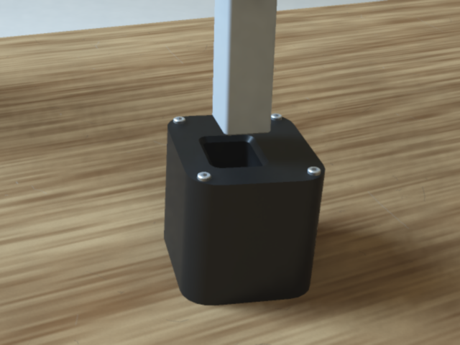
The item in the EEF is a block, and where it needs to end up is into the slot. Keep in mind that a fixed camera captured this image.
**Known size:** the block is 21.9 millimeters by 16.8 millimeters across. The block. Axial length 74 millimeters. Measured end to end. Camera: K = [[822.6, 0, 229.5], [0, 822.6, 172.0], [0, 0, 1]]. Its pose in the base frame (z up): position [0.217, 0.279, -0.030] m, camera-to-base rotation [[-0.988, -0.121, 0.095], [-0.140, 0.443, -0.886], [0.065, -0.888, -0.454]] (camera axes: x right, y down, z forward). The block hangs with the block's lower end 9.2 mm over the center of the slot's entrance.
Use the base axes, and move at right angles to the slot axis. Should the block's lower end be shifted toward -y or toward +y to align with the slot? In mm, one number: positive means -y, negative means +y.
-4
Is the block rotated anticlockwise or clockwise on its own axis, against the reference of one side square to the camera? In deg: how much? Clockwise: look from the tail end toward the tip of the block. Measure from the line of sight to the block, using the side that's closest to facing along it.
15° anticlockwise
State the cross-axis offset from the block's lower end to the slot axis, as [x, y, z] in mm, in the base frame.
[1.7, 4.0, 0.0]
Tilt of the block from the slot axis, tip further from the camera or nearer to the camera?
Nearer
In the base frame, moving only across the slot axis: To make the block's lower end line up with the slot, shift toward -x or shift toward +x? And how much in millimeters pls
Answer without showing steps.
2 mm +x
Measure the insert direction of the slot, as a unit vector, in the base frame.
[0.00, 0.00, -1.00]
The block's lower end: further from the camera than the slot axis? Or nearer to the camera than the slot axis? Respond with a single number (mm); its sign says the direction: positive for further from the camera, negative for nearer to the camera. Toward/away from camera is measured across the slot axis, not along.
4
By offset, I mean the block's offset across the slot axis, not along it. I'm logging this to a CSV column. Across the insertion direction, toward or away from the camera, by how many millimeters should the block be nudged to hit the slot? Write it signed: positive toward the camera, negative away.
4
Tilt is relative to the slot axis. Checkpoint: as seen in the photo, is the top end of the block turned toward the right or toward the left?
left
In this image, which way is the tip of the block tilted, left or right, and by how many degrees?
Right, 2 degrees
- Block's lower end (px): [240, 123]
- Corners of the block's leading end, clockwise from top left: [213, 114], [254, 112], [269, 132], [226, 135]
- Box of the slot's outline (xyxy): [202, 136, 264, 166]
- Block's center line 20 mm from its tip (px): [242, 70]
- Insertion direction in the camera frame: [-0.06, 0.89, 0.45]
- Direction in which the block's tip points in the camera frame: [-0.03, 0.91, 0.41]
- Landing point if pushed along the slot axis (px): [239, 146]
